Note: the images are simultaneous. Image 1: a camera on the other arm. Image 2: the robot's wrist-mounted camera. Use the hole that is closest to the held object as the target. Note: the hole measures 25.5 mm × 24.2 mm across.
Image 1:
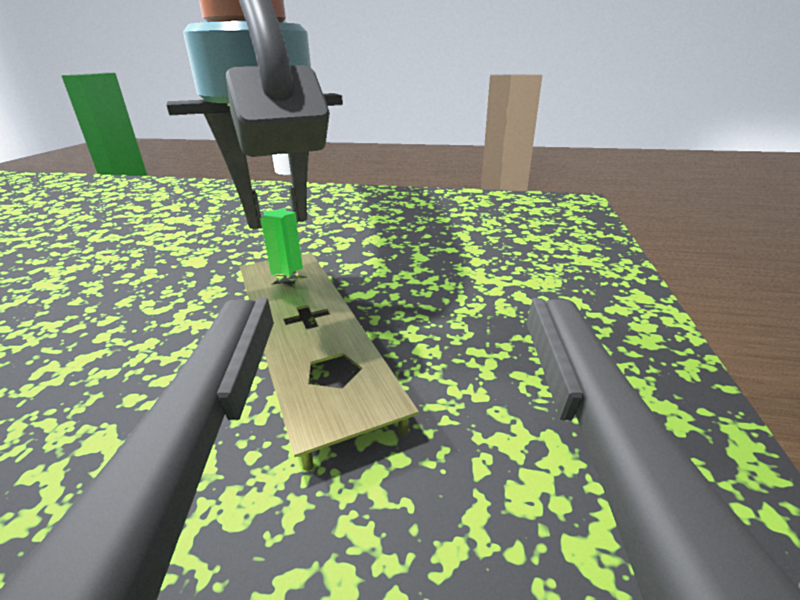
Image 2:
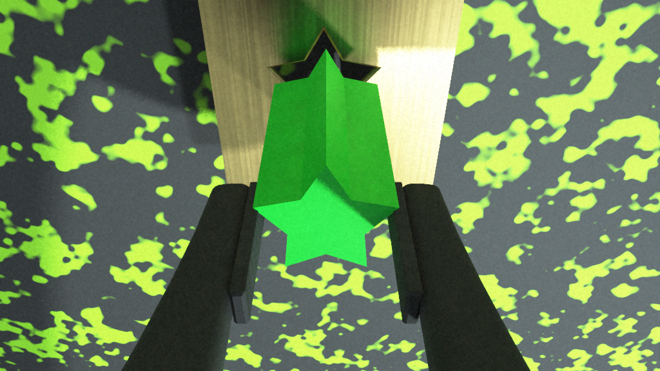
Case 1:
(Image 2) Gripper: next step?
It's lined up and straight, so push it straight in.
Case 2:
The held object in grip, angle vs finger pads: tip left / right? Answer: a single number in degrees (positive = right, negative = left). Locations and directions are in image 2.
0
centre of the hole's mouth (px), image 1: (288, 278)
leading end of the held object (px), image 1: (286, 269)
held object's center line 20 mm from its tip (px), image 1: (282, 244)
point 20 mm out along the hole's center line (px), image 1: (284, 253)
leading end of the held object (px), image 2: (325, 99)
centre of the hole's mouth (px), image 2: (323, 84)
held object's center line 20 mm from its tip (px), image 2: (325, 147)
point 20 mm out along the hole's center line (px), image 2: (324, 128)
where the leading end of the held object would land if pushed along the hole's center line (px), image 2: (325, 85)
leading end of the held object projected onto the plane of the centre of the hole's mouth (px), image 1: (287, 278)
